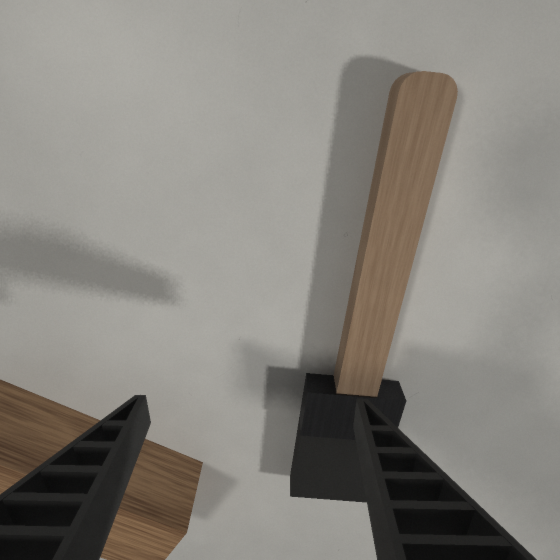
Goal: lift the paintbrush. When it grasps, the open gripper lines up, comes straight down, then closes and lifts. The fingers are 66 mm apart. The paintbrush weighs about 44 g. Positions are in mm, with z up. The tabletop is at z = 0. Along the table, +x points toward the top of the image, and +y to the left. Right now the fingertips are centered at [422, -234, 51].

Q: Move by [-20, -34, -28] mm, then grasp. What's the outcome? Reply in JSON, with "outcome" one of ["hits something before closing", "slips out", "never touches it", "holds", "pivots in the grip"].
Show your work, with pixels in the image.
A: Open fingertips: [261, 396] and [424, 399]
Their height above the table: 22 mm
Way in: clear.
Between the pads: nothing. They close 10 mm short of it.
Answer: {"outcome": "never touches it"}

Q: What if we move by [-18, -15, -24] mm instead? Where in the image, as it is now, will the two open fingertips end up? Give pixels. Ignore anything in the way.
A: [211, 398] and [378, 401]

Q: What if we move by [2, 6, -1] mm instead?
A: [128, 401] and [334, 404]

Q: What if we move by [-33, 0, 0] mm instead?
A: [162, 477] and [347, 481]
